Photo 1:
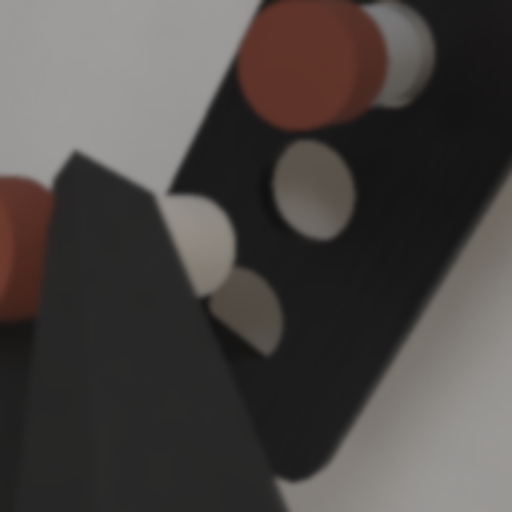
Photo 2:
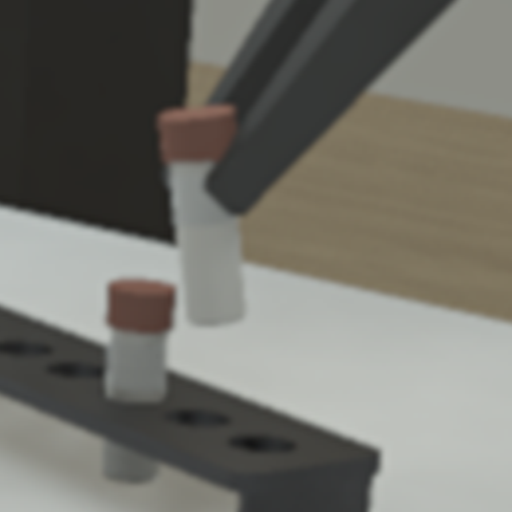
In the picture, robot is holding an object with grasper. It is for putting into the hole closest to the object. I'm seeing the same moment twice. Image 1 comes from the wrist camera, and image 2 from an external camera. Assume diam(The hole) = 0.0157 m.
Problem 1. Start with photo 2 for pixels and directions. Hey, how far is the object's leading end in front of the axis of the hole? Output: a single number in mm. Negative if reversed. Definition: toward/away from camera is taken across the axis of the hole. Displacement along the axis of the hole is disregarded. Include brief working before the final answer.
Photo 2: tip at (216, 320), hole at (196, 418)
Photo 1: tip at (195, 246), hole at (305, 192)
Let g be the gap along the axis, d the offset away from photo 2's camera, and s the offset to the right in photo 2
s ≈ 2.7 mm
In photo 2 it looks 22.2 mm out along the axis: 0.97 g + 0.25 d = 22.2
In photo 1 it looks 16.3 mm out along the axis: 0.47 g - 0.88 d - 0.04 s = 16.3
Solving: g = 24.3 mm, d = -5.6 mm
Answer: 5.6

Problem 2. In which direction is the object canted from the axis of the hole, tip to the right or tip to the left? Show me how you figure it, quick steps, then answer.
Tip at (216, 320)
30 mm back along its center line: (203, 187)
If it were straight, that would be at (226, 187)
The difference has a component of 22.7 px to the left
At about 4.5 px/mm, that's 22.7 / 4.5 = 5.0 mm
Its tail end leans asin(5.0 / 30) = 10° that way, so its tip points to the right
Answer: Right
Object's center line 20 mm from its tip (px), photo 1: (105, 247)
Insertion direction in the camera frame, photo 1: [0.60, -0.12, 0.79]
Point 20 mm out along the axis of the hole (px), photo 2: (203, 333)
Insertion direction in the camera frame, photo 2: [-0.06, 0.92, 0.38]
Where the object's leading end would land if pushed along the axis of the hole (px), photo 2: (208, 425)
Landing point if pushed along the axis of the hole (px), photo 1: (280, 219)

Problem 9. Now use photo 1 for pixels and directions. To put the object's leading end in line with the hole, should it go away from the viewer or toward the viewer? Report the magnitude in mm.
5.5 mm toward

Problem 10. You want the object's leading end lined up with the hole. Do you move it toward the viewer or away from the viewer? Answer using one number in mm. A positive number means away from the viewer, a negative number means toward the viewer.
-5.5
